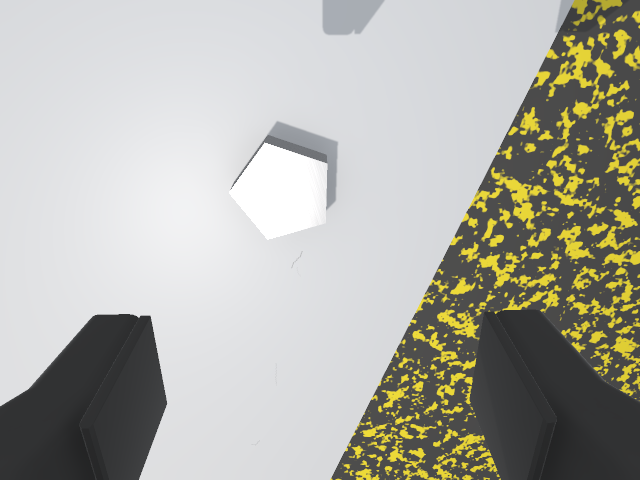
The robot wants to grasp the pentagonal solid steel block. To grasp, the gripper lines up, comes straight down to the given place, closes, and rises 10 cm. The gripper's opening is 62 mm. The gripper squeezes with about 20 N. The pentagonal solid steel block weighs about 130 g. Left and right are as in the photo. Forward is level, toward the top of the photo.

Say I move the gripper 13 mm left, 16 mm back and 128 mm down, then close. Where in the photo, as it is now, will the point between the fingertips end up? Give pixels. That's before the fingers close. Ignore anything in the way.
[287, 200]

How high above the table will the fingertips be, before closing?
5 mm

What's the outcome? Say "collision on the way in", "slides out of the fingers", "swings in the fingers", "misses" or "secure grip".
secure grip

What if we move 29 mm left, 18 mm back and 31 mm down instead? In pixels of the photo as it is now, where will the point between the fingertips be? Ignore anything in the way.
[209, 336]

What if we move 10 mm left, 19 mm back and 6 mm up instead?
[270, 455]

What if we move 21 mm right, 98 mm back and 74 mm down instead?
[366, 427]

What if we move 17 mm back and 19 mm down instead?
[317, 360]

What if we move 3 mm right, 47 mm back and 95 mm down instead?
[324, 300]

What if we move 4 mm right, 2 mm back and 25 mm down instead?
[333, 299]

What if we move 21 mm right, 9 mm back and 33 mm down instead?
[394, 304]
